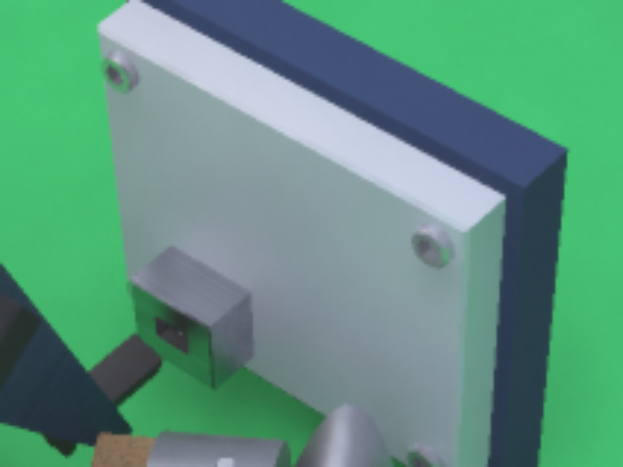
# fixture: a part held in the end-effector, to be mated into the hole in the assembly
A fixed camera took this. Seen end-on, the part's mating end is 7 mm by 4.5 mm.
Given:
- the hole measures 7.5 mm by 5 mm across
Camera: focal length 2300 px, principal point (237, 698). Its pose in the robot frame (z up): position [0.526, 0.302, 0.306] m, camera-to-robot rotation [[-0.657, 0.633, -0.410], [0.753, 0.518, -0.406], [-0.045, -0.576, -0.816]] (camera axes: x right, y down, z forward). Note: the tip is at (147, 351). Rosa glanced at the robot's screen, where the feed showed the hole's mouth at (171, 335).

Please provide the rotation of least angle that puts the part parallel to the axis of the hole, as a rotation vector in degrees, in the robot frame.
[0, 0, 0]

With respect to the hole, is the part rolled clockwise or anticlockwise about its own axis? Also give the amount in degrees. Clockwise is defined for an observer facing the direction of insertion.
Hard to tell from this view: somewhere between 31° clockwise and 2° anticlockwise. I'd look again from closer, or from another side.

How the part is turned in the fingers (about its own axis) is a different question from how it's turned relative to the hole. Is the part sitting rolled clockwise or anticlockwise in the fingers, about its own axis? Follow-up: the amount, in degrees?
Hard to tell from this view: somewhere between 45° clockwise and 11° clockwise. I'd look again from closer, or from another side.

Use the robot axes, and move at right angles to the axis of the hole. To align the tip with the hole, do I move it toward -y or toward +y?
+y

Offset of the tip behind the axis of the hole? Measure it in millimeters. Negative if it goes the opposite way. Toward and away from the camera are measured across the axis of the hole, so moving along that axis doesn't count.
3.9

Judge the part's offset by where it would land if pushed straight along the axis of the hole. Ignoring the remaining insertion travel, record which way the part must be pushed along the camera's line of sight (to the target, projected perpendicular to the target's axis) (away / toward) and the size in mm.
Toward, 3.9 mm

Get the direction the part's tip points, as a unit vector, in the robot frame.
[-1.00, 0.00, 0.00]

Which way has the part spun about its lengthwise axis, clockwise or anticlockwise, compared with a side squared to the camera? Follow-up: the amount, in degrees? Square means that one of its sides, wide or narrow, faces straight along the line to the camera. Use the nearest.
Unclear from this view: probably between 0° and 33° anticlockwise. I'd look again from closer, or from another side.

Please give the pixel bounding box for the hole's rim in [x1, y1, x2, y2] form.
[154, 315, 189, 356]

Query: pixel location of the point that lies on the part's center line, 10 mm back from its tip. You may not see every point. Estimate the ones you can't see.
(107, 386)

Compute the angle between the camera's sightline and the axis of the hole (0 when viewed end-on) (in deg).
61

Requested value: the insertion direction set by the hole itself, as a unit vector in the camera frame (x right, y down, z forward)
[0.66, -0.63, 0.41]

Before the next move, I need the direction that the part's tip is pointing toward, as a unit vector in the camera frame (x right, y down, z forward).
[0.66, -0.63, 0.41]

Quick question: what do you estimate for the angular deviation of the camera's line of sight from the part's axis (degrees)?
62

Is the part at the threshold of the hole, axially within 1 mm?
No

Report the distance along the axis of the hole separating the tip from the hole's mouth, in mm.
3.4

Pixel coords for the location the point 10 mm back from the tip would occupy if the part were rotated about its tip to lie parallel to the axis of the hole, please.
(107, 386)

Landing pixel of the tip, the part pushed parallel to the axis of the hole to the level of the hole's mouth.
(160, 340)

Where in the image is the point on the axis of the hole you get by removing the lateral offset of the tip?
(158, 347)
